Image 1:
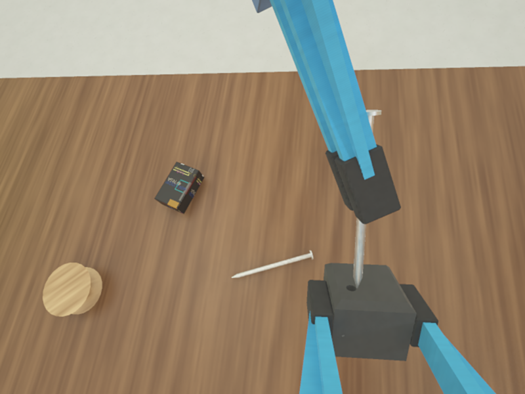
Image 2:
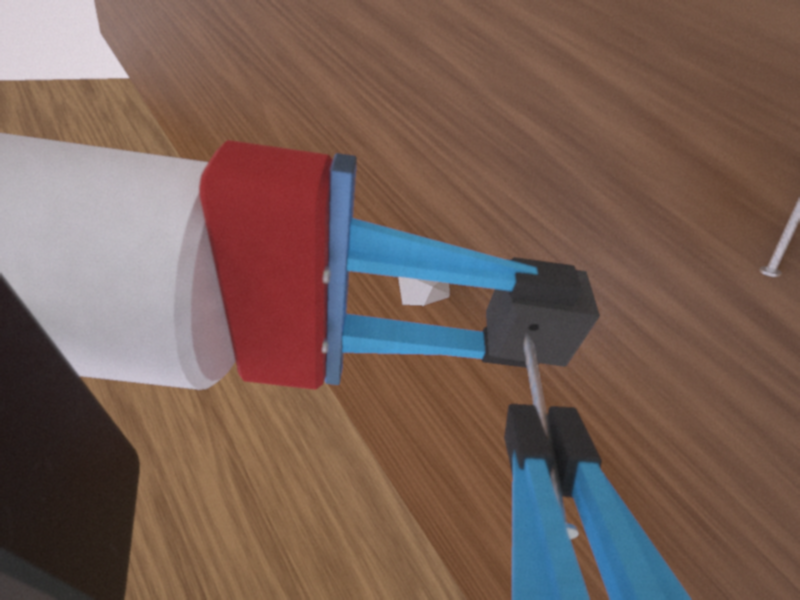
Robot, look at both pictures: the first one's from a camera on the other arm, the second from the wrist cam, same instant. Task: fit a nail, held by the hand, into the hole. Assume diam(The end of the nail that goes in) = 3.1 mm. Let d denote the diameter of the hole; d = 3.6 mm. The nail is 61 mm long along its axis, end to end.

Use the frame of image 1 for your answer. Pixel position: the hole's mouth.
[351, 288]
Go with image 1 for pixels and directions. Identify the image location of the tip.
[357, 287]
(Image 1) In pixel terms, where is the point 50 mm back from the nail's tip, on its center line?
[366, 147]
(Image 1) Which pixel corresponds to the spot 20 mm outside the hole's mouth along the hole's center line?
[357, 238]
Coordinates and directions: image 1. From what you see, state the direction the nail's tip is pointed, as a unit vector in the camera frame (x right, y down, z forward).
[0.05, 0.94, 0.33]
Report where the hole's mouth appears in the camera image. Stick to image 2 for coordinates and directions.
[533, 327]
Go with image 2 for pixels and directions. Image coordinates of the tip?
[526, 333]
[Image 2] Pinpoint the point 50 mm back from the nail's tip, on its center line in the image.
[553, 487]
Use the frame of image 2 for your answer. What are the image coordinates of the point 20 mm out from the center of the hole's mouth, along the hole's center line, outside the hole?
[542, 380]
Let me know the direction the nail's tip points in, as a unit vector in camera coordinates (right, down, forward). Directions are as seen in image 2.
[0.07, -0.68, 0.73]
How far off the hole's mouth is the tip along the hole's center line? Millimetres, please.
1.7 mm
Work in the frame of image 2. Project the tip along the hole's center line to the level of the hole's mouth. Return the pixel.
[526, 329]
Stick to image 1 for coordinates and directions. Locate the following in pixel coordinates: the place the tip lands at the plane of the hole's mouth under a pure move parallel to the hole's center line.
[356, 291]
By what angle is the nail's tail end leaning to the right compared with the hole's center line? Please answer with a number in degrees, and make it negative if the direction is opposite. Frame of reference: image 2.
1.0
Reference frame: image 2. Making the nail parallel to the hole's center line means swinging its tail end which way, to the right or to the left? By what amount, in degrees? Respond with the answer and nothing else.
left, 1.0 degrees
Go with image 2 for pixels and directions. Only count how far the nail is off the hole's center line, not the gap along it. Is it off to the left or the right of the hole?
left
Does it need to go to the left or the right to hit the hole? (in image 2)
right
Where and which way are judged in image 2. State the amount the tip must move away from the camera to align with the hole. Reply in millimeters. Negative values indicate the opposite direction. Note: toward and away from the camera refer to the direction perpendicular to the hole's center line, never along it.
-0.5
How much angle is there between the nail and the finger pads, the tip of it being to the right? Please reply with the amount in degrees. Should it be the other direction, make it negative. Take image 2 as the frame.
-0.2
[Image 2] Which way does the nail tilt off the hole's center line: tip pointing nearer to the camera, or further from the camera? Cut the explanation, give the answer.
further
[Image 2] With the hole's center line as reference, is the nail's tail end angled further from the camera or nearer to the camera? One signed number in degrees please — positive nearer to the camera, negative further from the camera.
2.9
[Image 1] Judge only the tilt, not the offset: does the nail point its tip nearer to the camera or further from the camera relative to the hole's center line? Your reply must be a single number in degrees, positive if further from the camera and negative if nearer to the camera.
1.1
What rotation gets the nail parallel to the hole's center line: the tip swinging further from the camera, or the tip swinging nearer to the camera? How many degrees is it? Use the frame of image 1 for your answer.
nearer, 1.1 degrees
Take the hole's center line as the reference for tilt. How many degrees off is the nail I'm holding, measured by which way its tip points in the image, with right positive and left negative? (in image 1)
2.9°
